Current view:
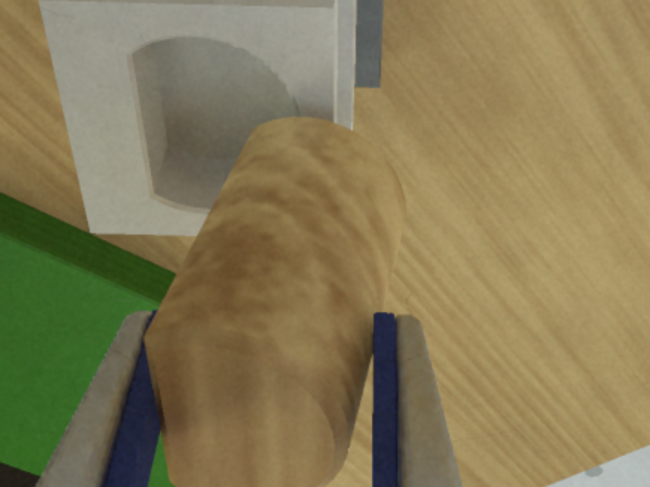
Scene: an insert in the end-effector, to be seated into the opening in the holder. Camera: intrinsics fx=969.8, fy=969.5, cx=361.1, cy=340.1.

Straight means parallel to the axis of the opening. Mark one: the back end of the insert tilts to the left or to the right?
left
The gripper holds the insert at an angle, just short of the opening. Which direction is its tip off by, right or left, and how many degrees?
Right, 10 degrees
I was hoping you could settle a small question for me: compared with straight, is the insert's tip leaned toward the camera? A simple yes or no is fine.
No
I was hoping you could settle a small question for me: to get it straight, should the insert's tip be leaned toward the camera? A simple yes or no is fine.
Yes
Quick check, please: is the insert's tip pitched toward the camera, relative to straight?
No
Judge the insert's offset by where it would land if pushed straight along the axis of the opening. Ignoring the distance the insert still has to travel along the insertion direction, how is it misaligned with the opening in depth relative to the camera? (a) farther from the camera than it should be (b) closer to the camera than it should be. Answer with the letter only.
a
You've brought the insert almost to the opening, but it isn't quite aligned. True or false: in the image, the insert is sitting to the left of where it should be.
False
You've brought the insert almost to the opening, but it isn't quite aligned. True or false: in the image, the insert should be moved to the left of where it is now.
True
